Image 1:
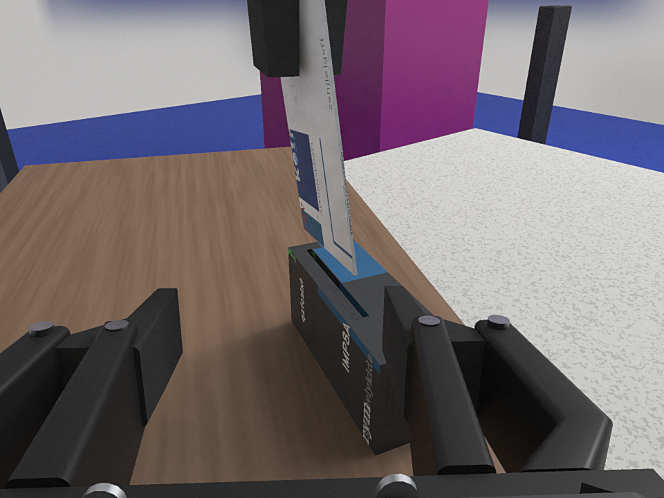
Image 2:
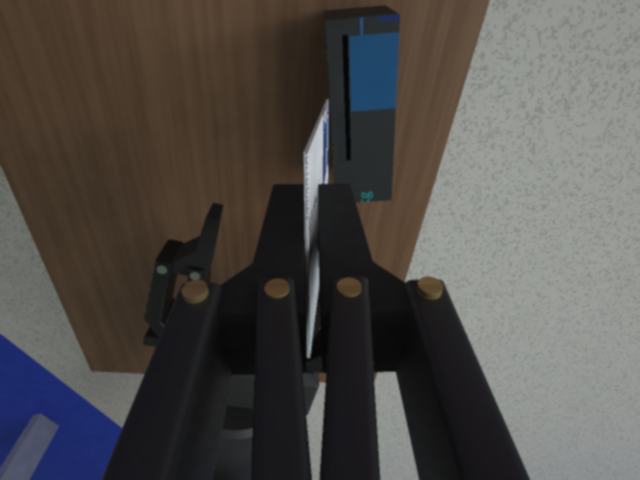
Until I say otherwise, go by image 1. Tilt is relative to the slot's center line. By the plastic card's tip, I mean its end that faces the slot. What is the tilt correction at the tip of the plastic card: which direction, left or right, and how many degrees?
Left, 7.1°
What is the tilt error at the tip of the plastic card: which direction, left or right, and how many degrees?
Right, 7.1°
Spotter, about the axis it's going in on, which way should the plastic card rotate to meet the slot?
Counterclockwise
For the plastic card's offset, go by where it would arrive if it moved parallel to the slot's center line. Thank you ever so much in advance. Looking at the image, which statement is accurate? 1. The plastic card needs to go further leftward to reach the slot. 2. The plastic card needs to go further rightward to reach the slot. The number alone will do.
2
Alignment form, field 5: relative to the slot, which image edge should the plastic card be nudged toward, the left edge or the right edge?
Right edge
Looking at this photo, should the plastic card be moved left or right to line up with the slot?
It should be moved right.
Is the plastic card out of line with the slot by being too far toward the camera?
Yes
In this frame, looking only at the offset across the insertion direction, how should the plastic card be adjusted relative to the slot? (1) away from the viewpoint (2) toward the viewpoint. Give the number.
1
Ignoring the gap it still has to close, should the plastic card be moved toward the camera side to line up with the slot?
No
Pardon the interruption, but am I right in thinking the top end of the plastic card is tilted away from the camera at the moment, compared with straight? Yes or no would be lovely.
Yes
